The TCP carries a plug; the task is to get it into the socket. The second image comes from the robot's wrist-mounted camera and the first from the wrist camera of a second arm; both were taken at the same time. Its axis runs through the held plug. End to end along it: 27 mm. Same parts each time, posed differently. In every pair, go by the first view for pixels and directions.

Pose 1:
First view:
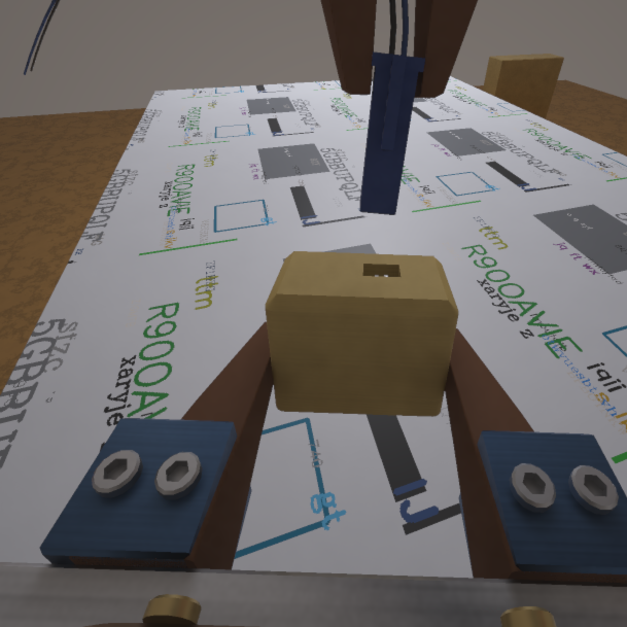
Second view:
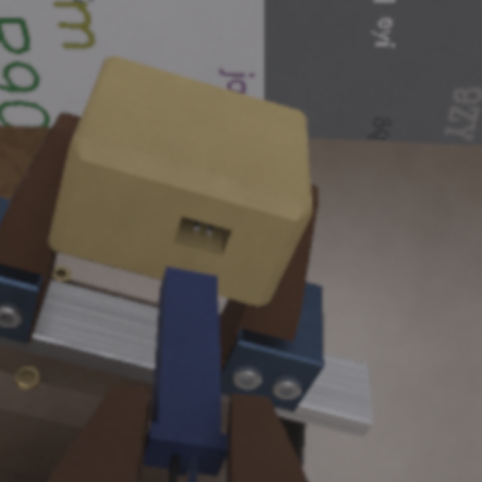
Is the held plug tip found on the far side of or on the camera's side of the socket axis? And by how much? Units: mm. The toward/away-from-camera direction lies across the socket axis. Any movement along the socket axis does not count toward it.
far side, 1.8 mm
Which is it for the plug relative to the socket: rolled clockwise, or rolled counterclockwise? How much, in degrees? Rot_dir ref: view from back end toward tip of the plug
counterclockwise, 2°
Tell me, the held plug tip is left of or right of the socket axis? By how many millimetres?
left, 1.6 mm

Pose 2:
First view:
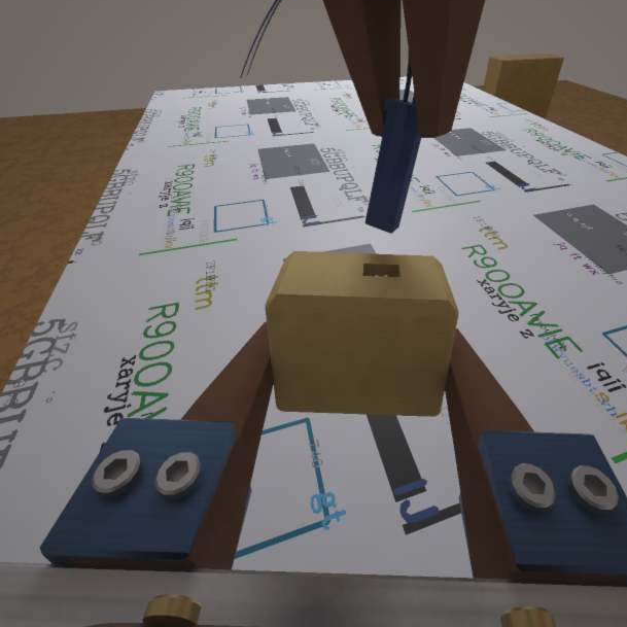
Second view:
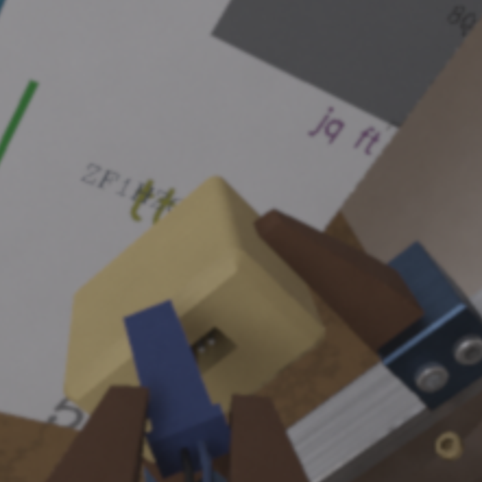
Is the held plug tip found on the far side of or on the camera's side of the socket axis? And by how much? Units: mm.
far side, 12.3 mm
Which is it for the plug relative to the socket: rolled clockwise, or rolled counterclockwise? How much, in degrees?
clockwise, 25°
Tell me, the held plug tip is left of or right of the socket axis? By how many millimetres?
left, 0.6 mm

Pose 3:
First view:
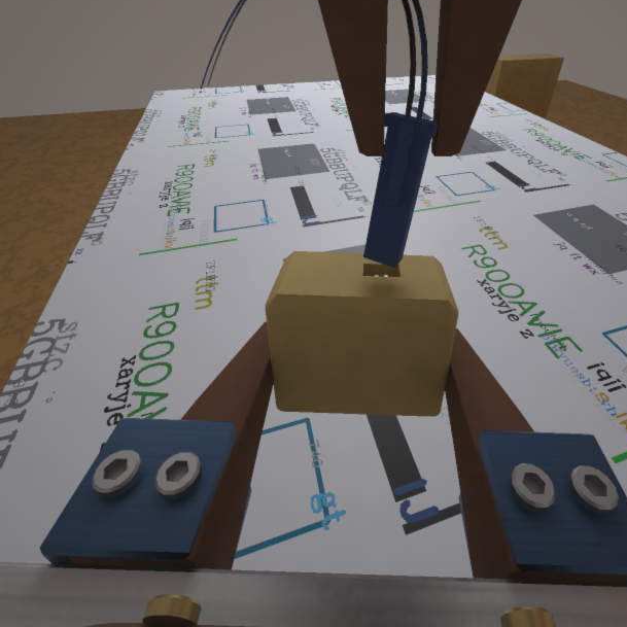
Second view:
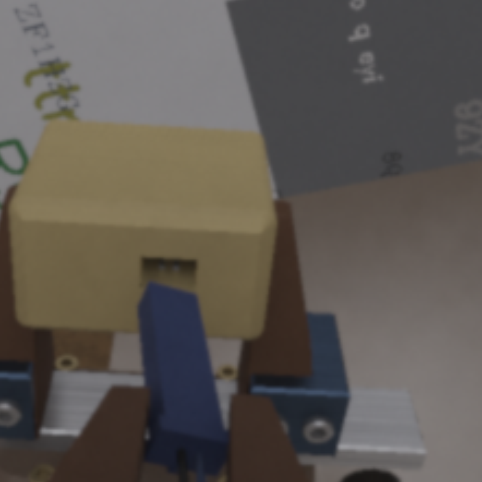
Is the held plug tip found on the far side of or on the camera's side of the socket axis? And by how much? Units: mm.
camera's side, 1.7 mm
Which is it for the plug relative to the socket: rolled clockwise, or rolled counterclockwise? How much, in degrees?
clockwise, 19°
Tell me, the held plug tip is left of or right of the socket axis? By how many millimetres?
right, 0.1 mm

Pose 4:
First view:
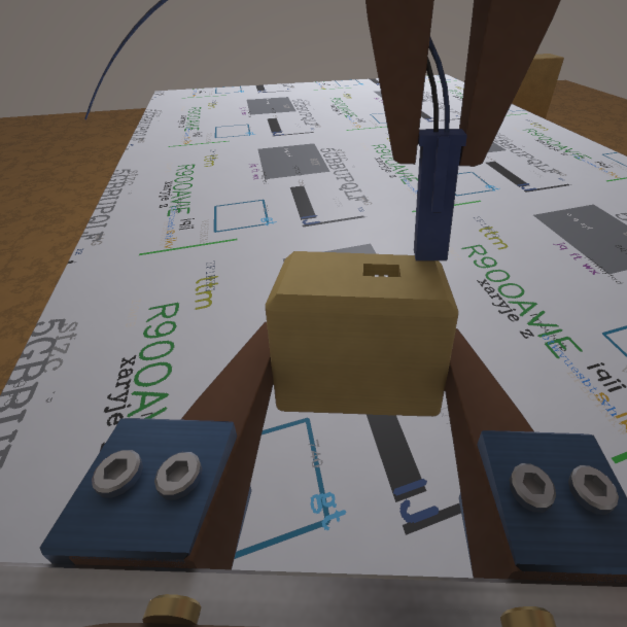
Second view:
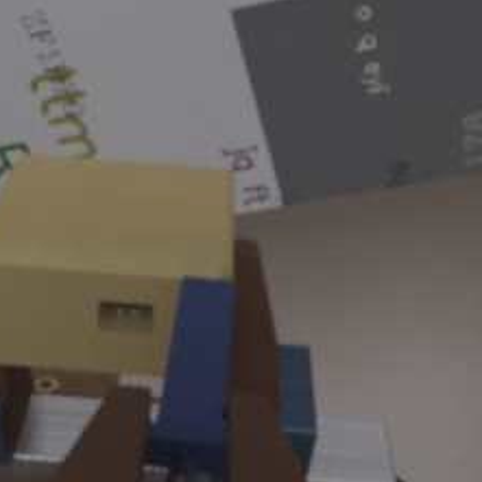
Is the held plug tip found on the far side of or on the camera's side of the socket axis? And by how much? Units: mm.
far side, 7.7 mm
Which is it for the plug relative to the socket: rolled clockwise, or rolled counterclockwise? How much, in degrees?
0°
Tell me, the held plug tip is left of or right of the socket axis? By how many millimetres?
right, 10.1 mm

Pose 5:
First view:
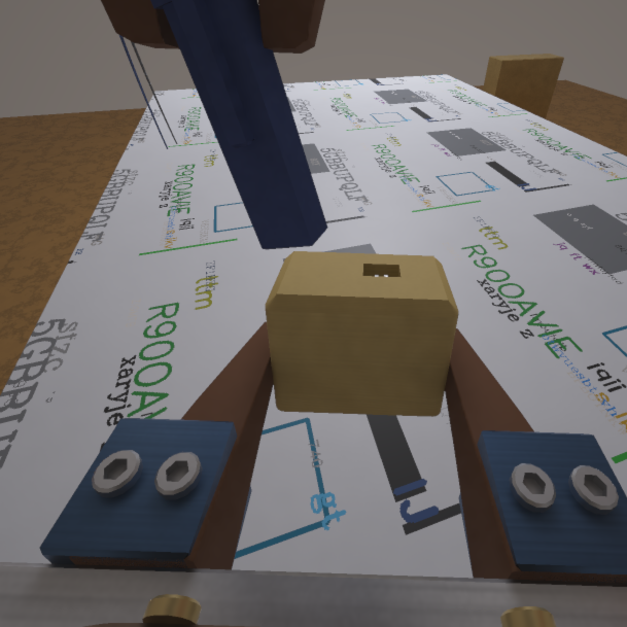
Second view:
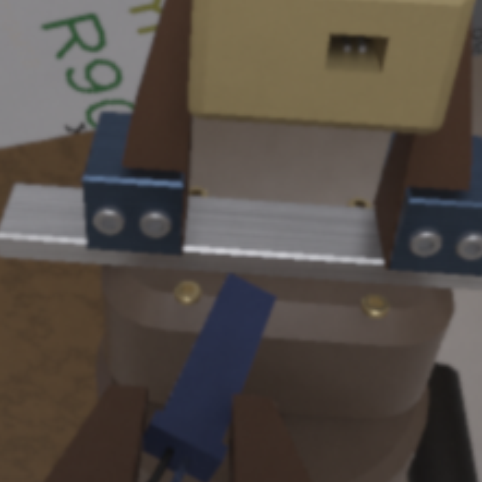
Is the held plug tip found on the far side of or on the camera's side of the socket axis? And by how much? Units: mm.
camera's side, 26.3 mm
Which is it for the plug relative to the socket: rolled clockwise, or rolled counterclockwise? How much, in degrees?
clockwise, 17°
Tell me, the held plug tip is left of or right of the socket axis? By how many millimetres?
left, 13.3 mm
